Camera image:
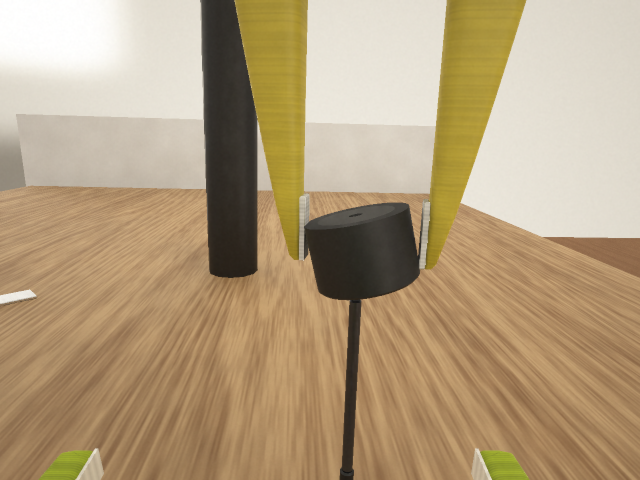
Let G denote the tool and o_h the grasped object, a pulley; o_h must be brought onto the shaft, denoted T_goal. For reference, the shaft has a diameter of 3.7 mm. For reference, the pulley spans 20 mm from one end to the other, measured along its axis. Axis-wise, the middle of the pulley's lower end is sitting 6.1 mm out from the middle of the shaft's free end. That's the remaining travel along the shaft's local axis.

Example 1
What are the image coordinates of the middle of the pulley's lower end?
(368,280)

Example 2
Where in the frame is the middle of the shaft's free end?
(355,299)

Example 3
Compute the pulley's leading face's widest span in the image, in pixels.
104

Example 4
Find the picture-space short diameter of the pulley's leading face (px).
33

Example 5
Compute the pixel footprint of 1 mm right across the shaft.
3.3

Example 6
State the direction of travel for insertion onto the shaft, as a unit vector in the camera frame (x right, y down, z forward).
[-0.03, 0.97, 0.25]

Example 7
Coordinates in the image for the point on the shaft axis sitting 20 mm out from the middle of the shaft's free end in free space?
(358,235)

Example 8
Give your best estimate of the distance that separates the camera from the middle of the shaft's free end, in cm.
13.3 cm

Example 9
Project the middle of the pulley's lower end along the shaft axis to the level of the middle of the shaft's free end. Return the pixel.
(367,300)

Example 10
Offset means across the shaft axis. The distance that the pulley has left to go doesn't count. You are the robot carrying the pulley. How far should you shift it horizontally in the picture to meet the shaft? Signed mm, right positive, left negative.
-3.6 mm

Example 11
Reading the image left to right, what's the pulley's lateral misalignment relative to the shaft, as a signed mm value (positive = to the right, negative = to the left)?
+3.6 mm

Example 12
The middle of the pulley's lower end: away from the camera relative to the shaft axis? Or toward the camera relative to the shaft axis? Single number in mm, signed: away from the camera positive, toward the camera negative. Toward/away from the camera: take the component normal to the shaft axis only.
-0.1

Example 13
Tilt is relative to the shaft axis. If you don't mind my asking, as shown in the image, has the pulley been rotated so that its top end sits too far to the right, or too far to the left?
Its top end sits 13.6° too far to the left.

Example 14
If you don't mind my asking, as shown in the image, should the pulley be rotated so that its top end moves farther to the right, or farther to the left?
Its top end should move 13.6° farther to the right.
